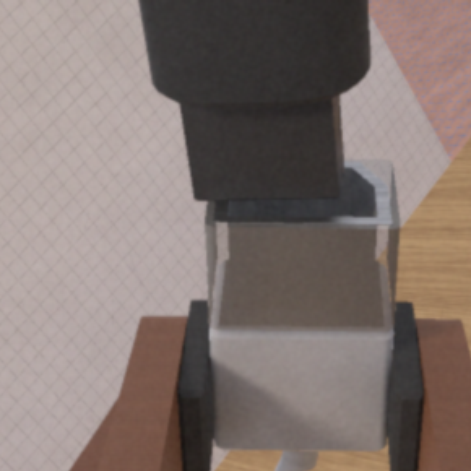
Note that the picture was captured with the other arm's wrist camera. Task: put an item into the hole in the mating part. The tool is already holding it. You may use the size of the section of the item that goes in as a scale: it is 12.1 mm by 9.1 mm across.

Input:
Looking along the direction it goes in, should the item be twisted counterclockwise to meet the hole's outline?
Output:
Yes.
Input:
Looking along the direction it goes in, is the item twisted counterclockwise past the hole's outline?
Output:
No.
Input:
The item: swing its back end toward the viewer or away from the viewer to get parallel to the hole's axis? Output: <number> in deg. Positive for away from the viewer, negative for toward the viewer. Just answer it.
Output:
-0.4
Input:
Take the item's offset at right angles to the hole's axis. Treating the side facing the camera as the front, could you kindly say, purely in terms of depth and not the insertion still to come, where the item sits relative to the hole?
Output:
Behind it
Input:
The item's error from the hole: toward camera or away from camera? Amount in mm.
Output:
Away from camera, 1.3 mm.
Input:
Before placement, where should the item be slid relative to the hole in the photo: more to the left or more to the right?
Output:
It should be slid more to the right.
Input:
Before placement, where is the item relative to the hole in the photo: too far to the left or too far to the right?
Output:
It's too far to the left.
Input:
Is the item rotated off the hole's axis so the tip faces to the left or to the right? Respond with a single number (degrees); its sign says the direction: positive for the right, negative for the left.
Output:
5.2
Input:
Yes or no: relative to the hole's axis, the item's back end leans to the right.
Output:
No
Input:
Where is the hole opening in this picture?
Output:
(302, 191)
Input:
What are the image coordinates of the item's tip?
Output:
(273, 176)
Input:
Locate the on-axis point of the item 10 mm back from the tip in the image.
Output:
(261, 63)
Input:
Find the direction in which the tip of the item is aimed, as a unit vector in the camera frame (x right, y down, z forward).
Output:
[0.07, 0.80, 0.59]
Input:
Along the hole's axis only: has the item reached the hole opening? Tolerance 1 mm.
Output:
Yes
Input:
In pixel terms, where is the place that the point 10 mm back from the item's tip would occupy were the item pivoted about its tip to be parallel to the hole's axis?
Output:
(272, 63)
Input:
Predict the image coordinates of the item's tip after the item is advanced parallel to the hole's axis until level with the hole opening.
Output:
(273, 184)
